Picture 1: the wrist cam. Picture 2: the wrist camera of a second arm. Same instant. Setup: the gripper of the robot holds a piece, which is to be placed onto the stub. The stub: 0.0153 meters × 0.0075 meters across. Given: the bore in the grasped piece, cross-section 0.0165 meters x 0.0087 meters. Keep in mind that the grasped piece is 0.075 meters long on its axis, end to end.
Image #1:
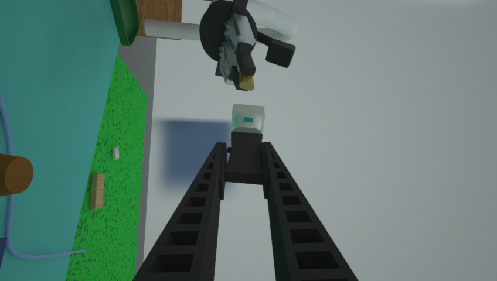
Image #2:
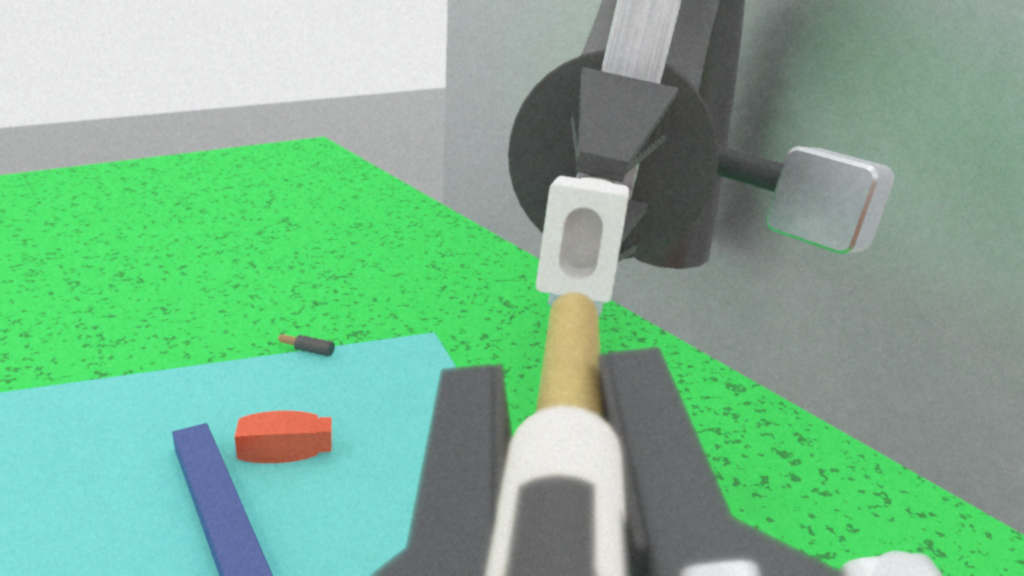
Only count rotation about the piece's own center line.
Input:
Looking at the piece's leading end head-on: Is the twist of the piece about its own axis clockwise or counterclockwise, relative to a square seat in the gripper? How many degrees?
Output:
counterclockwise, 5°
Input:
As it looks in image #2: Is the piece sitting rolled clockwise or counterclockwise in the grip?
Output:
counterclockwise
